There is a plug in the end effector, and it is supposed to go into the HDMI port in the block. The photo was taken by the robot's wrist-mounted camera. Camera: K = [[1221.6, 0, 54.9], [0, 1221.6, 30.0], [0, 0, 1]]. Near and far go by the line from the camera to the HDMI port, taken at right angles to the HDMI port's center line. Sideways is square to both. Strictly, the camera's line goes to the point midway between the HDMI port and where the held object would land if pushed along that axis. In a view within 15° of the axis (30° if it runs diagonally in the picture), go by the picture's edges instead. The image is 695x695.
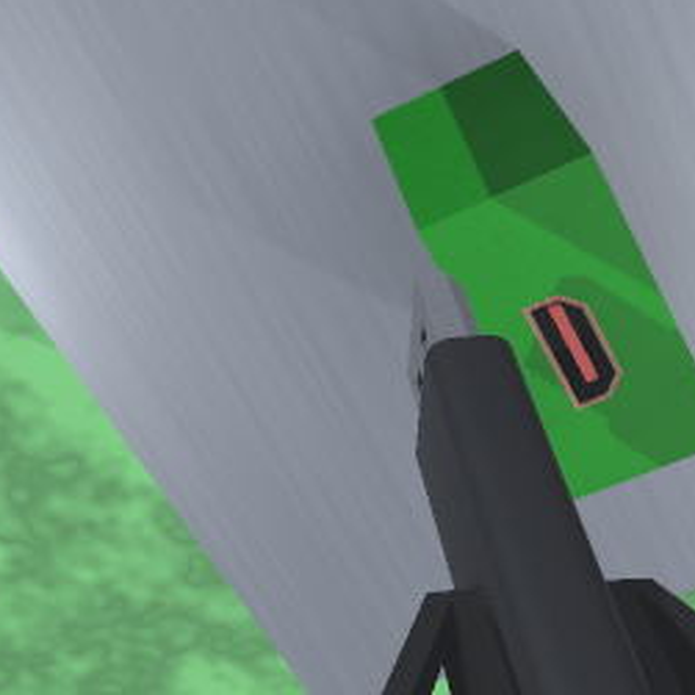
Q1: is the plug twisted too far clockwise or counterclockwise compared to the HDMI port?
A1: clockwise

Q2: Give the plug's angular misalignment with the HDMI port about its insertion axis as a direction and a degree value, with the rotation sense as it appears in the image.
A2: clockwise 25.0 deg

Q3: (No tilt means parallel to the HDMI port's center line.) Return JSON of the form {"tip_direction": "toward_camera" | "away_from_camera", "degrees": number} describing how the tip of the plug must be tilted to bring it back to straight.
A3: {"tip_direction": "away_from_camera", "degrees": 10.7}

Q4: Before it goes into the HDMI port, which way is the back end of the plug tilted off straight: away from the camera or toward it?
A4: The back end is tilted 10.7° away from the camera.

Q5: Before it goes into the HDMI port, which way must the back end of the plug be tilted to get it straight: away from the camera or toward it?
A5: The back end must be tilted 10.7° toward the camera.

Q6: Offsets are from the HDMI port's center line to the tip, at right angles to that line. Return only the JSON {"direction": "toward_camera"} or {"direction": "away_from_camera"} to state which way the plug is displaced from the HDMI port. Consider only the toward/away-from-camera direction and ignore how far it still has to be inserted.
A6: {"direction": "toward_camera"}

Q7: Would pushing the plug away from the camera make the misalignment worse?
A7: No

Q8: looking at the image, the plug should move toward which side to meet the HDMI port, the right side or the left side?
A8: the right side

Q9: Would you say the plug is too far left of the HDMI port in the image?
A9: Yes

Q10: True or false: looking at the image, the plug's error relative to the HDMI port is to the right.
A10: False
